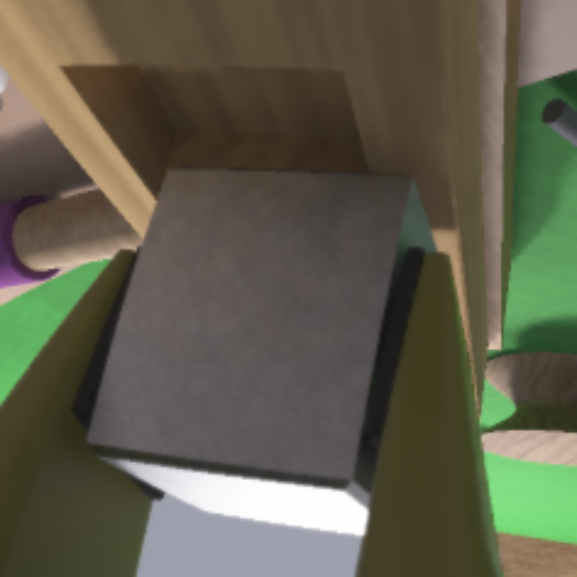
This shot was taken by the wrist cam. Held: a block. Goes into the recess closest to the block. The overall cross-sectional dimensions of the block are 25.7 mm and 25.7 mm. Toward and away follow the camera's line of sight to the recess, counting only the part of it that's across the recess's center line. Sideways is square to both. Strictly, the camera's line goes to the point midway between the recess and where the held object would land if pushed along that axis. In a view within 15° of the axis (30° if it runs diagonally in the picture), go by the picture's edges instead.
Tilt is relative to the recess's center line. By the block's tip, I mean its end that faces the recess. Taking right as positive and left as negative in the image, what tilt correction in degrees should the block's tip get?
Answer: -3°
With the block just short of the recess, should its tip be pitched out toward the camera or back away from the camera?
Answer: Out toward the camera
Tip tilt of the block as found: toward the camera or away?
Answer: As found, the tip is tilted 3° away from the camera.
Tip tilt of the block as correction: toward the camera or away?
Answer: As correction, the tip should be tilted 3° toward the camera.
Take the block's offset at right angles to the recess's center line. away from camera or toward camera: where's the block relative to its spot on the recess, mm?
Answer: away from camera, 9 mm
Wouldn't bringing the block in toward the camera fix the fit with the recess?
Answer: Yes
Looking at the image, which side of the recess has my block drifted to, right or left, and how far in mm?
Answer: Right, 11 mm
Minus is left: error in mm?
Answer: 11 mm
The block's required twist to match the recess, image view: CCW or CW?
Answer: CW
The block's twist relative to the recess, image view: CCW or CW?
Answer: CCW
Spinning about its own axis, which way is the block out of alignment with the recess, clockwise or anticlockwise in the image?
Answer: It's out anticlockwise.
